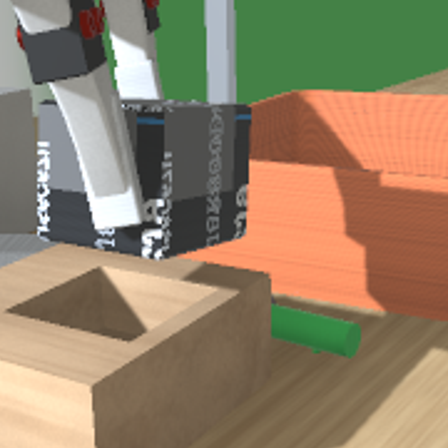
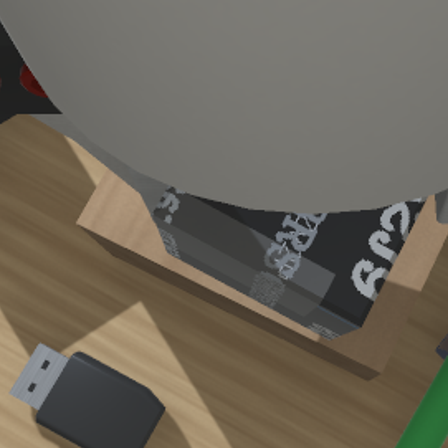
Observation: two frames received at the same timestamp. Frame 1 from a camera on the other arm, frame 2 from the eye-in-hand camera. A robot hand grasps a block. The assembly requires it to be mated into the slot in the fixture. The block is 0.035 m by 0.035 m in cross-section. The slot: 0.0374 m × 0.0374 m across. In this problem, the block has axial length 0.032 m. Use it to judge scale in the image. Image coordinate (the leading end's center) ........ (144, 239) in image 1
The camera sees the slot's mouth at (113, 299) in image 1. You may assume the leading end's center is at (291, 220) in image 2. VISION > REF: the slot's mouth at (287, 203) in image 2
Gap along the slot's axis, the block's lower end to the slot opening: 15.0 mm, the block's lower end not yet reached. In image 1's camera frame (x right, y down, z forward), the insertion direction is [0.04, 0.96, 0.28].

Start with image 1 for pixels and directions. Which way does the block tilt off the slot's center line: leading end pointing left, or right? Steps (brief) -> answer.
Leading end at (144, 239)
30 mm back along its center line: (147, 111)
If it were straight, that would be at (138, 113)
The difference has a component of 9.5 px right
At about 4.37 px/mm, that's 9.5 / 4.37 = 2.2 mm
Its back end leans asin(2.2 / 30) = 4° that way, so its leading end points left
=> Left
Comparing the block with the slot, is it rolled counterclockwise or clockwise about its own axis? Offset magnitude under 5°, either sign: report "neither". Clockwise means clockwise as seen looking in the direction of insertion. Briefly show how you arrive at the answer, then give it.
Across its leading end, its midline runs from (90, 230) to (202, 248)
Matched to the slot, that would run from (89, 230) to (203, 248)
So it's rolled about 1° clockwise
=> neither
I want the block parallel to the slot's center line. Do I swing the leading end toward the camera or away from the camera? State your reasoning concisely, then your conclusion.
If it were straight, the block would be seen about 73° from end-on
It's seen about 79° from end-on
Its back end leans 79 - 73 = 6° away from the camera, so its leading end points toward the camera
=> Away
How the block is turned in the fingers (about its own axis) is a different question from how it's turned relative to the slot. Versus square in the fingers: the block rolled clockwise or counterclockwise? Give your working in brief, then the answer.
Across its leading end, its midline runs from (90, 230) to (202, 248)
Square in the fingers, that would run from (75, 235) to (214, 242)
So it's rolled about 28° clockwise
=> Clockwise
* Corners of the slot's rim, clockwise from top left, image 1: (2, 311), (100, 265), (219, 288), (129, 342)
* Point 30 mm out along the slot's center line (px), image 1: (106, 178)
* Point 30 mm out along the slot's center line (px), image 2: (284, 151)
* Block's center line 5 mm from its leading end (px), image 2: (293, 213)
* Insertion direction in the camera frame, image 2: [-0.02, 0.17, 0.99]
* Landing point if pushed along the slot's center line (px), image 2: (291, 239)
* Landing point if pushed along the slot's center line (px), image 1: (147, 298)
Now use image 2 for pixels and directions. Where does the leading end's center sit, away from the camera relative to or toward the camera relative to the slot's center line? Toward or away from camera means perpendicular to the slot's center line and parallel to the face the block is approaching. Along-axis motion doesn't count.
Toward
